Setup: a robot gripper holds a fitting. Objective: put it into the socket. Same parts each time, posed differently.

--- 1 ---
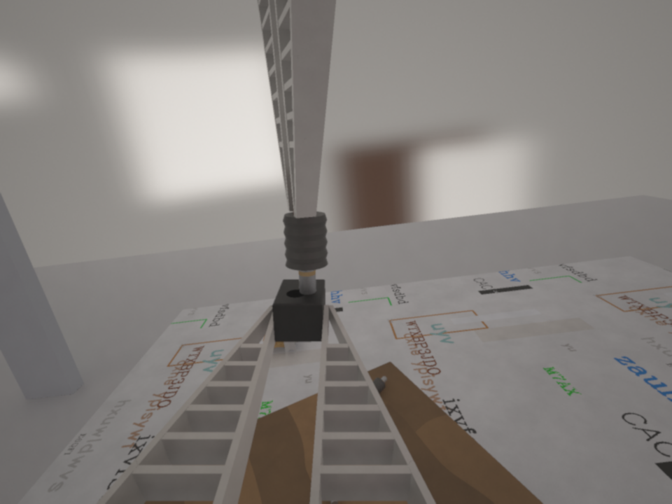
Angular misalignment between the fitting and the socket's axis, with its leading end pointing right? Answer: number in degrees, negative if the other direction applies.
0

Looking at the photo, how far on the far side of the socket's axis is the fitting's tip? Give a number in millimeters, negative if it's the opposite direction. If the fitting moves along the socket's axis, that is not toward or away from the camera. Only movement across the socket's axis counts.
0.6
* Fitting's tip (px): (307, 291)
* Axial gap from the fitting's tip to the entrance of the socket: 0.3 mm

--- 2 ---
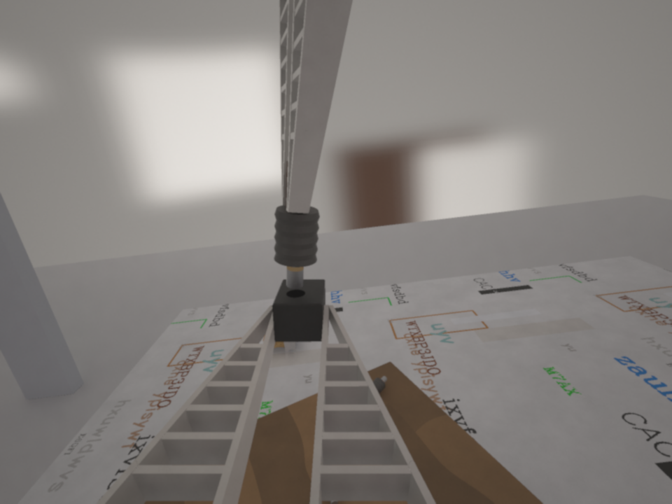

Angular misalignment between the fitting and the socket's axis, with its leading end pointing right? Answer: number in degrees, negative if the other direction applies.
-4

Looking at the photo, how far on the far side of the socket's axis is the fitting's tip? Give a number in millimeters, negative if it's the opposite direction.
2.1
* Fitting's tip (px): (294, 285)
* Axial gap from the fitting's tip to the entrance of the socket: 2.6 mm

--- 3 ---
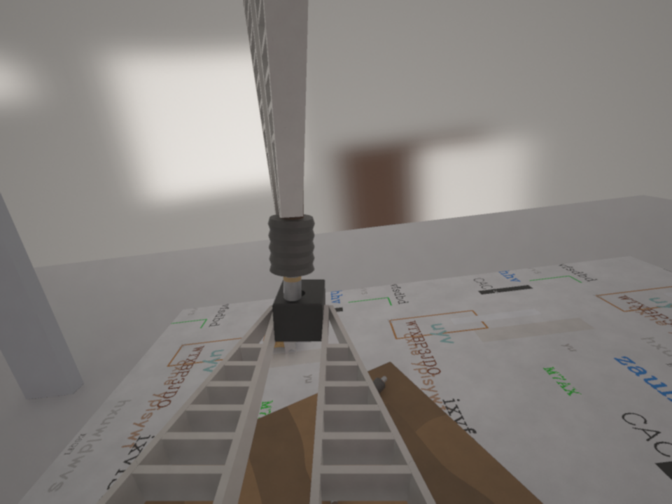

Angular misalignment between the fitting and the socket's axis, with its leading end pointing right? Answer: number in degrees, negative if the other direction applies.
-2

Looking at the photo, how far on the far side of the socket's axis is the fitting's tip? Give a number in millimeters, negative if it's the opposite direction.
-4.5
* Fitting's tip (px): (292, 297)
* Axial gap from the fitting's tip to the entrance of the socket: 0.5 mm
